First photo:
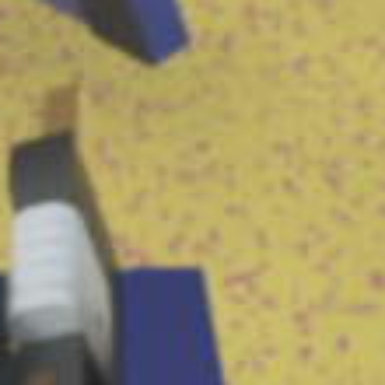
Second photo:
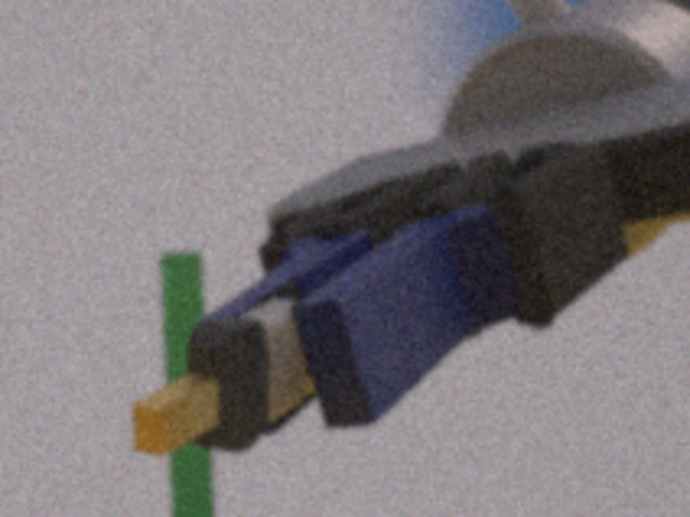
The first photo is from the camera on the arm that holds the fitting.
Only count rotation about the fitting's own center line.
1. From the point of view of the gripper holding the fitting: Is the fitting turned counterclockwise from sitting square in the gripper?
yes
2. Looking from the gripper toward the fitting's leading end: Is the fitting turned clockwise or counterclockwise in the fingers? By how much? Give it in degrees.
counterclockwise, 15 degrees
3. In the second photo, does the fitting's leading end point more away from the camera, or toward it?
toward
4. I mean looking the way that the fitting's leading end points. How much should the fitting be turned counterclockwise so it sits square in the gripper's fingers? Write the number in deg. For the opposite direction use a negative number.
-15
